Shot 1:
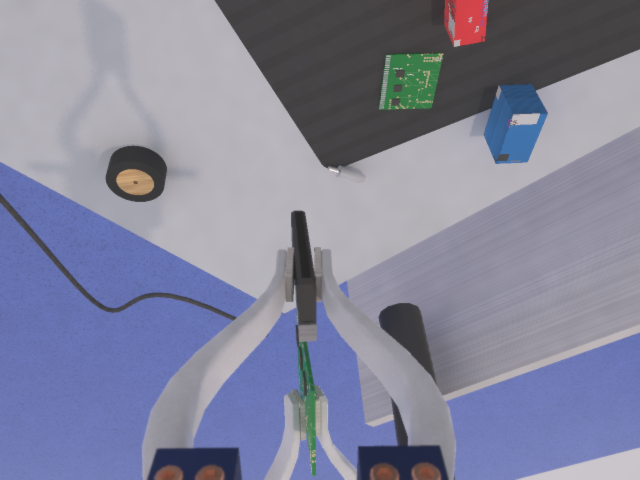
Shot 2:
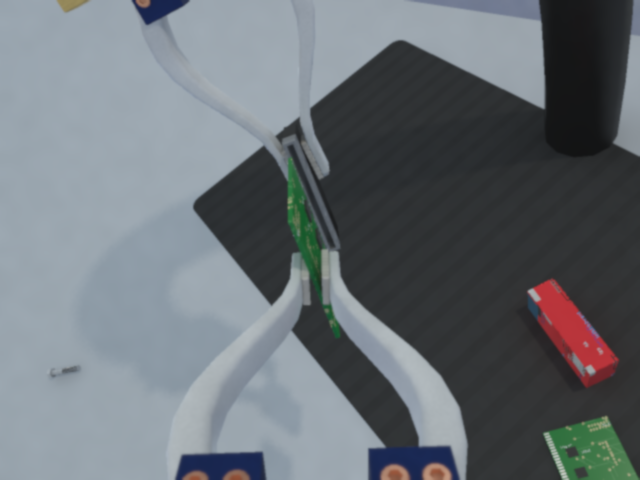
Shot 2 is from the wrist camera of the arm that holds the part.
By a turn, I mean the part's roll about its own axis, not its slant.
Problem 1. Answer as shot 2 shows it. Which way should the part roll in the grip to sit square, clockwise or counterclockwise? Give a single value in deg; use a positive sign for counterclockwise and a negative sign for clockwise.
-15.1
